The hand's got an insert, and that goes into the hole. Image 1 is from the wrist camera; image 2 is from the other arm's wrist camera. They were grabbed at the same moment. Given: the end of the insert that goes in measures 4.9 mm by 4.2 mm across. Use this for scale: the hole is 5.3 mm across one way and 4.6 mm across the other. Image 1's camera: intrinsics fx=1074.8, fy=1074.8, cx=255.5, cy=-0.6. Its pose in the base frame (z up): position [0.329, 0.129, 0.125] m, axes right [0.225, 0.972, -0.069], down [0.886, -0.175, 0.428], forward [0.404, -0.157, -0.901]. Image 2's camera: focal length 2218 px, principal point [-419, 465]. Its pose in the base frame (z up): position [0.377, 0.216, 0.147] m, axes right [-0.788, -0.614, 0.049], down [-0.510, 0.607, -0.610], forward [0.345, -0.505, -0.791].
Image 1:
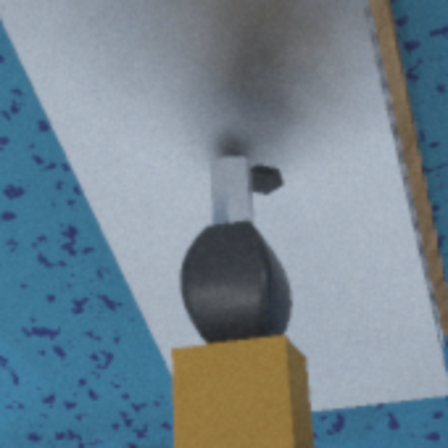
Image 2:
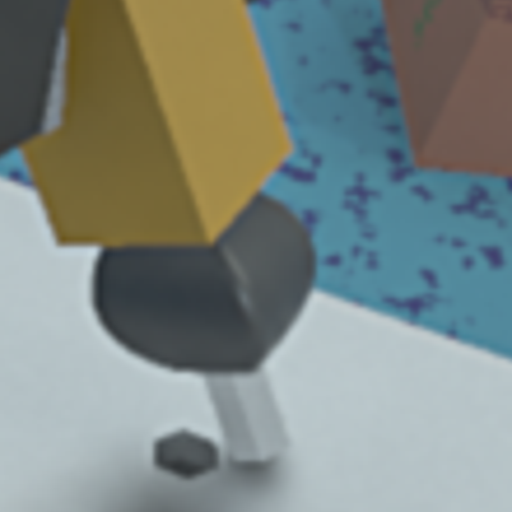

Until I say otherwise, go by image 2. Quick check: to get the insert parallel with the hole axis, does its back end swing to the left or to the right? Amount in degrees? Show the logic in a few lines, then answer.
Tip at [261, 444]
30 mm back along its center line: [132, 84]
If it were straight, that would be at [311, 109]
The difference has a component of 182.6 px to the left
At about 15.91 px/mm, that's 182.6 / 15.91 = 11.5 mm
Its back end leans asin(11.5 / 30) = 23° that way, so its tip points to the right
Final answer: right, 23°
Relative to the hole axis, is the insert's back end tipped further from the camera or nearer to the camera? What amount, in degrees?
further, 10°
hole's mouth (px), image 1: [262, 179]
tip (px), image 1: [230, 163]
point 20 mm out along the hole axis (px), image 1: [259, 323]
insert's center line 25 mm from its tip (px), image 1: [244, 393]
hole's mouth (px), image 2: [185, 454]
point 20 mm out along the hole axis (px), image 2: [210, 244]
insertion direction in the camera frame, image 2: [0.11, 0.70, 0.71]
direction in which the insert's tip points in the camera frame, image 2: [0.42, 0.80, 0.43]
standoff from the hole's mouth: 1.1 mm
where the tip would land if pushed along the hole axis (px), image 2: [259, 454]
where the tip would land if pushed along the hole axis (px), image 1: [230, 156]
